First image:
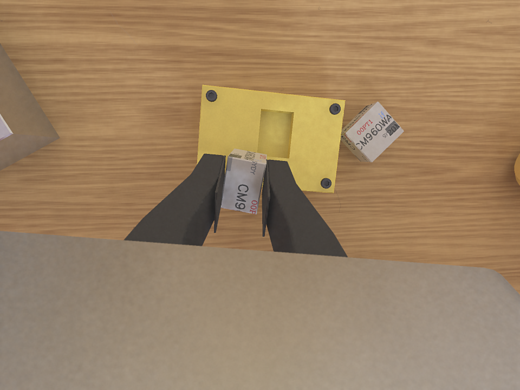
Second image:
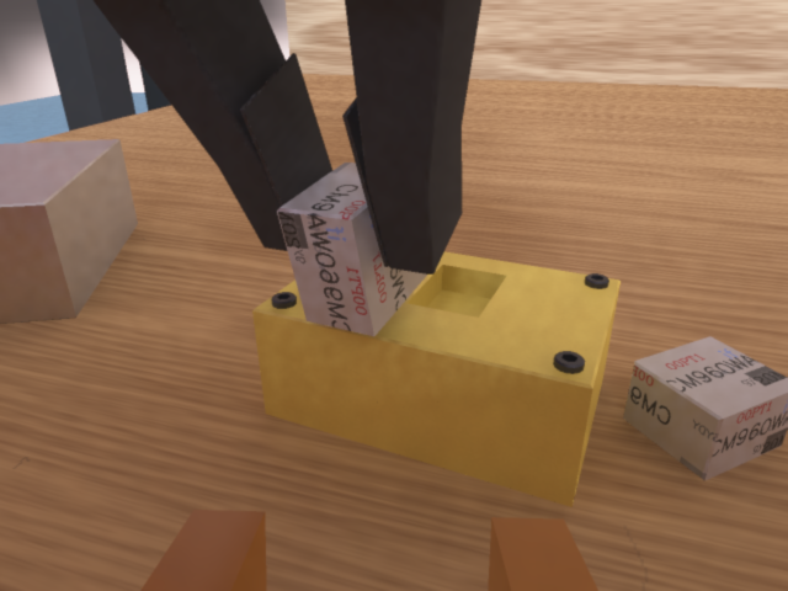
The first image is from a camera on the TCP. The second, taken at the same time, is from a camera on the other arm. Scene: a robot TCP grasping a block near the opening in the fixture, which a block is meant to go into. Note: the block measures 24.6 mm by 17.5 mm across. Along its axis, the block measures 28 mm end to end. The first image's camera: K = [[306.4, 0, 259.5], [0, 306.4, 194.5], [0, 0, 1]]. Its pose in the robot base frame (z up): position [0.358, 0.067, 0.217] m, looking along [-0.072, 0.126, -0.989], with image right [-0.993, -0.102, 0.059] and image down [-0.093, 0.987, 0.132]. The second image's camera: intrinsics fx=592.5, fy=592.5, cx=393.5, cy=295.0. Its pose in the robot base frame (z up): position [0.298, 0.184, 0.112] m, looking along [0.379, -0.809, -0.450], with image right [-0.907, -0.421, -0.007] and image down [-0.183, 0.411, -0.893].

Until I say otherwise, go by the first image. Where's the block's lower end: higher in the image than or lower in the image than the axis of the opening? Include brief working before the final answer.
Leading end at x=246, y=173, opening at x=275, y=134
Gap along the axis ≈ 4.8 mm
Pushed straight in, it lands at x=246, y=173
Its miss has a component of 39.1 px down in the image
Scale that way ≈ 1.82 px/mm
Offset = 39.1 / 1.82 = 21.5 mm
=> lower

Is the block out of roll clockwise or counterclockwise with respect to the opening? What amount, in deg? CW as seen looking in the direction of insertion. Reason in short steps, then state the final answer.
Across its leading end, its midline runs from x=232, y=170 to x=261, y=176
Matched to the opening, that would run from x=231, y=172 to x=261, y=175
So it's rolled about 5° clockwise
=> clockwise, 5°

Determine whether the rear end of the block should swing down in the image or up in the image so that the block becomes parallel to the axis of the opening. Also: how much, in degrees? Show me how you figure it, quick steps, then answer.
Leading end at x=246, y=173
20 mm back along its center line: x=243, y=182
If it were straight, that would be at x=247, y=176
The difference has a component of 6.0 px down in the image
At about 2.09 px/mm, that's 6.0 / 2.09 = 2.9 mm
Its rear end leans asin(2.9 / 20) = 8° that way, so its leading end points up in the image
=> up, 8°

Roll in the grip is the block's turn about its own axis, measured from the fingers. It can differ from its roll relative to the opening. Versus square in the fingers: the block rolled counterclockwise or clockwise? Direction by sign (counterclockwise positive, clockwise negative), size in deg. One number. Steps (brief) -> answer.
Across its leading end, its midline runs from x=232, y=170 to x=261, y=176
Square in the fingers, that would run from x=231, y=172 to x=261, y=175
So it's rolled about 5° clockwise
=> -5

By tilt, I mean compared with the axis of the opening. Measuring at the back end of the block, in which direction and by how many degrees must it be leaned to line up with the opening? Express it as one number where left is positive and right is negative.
-5°

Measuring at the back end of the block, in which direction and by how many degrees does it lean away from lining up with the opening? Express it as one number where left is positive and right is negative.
+5°

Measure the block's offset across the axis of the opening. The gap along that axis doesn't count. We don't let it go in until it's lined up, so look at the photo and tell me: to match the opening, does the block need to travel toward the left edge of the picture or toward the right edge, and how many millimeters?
Toward the right edge, 15.9 mm
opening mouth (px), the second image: x=459, y=288
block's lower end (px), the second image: x=369, y=299
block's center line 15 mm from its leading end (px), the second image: x=357, y=241
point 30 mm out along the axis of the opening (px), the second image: x=464, y=171
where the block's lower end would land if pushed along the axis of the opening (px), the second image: x=369, y=318

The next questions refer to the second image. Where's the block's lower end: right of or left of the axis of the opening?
left

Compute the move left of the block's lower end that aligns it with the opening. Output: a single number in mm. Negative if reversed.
-21.4

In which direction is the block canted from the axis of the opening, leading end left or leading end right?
right
